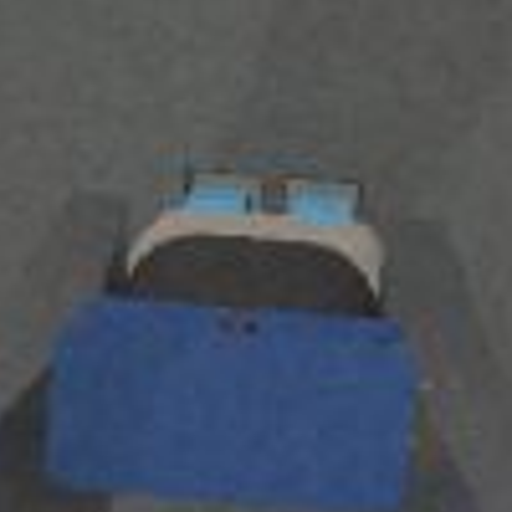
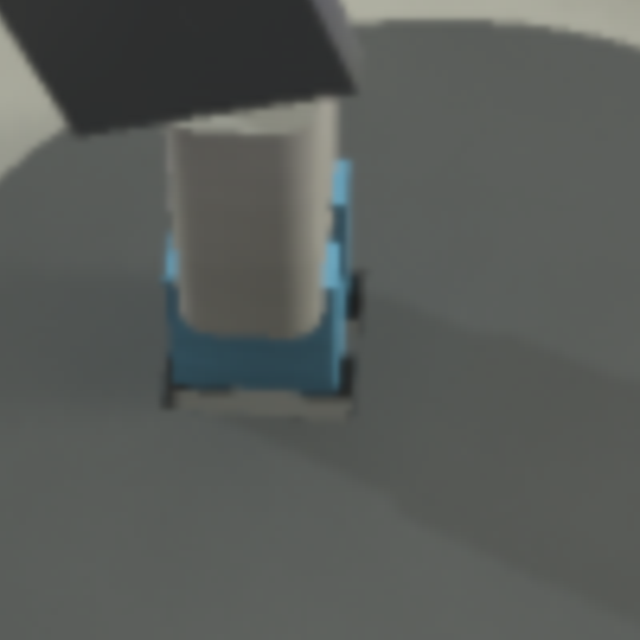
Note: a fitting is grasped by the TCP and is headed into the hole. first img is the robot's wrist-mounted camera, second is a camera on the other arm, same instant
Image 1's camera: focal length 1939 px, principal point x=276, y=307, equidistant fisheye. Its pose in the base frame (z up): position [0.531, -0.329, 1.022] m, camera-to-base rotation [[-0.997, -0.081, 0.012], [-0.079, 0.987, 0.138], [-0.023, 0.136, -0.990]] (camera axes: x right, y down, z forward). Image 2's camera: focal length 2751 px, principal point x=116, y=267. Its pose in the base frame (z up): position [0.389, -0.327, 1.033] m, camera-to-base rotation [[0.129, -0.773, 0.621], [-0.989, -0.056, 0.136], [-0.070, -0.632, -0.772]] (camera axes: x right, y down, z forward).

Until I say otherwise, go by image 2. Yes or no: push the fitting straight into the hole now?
Yes. It's lined up and straight, so guide it straight in.
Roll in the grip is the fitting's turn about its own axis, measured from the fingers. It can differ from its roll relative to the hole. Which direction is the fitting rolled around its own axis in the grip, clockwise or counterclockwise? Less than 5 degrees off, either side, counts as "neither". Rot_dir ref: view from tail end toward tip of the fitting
neither
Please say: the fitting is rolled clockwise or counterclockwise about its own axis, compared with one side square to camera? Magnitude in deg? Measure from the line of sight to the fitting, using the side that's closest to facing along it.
8 degrees clockwise
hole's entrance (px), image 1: x=267, y=263
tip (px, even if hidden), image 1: x=267, y=266
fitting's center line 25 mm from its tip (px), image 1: x=258, y=302
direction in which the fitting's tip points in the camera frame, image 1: [0.02, -0.14, 0.99]
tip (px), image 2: x=262, y=328
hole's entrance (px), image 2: x=265, y=338
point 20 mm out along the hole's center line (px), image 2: x=258, y=187
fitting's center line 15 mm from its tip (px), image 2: x=257, y=216
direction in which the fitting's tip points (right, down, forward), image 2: [0.07, 0.63, 0.77]
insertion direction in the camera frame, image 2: [0.07, 0.63, 0.77]
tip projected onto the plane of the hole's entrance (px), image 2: x=263, y=338
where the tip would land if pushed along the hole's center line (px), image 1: x=267, y=264
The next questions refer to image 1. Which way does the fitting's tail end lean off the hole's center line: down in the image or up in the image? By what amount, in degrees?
0 degrees
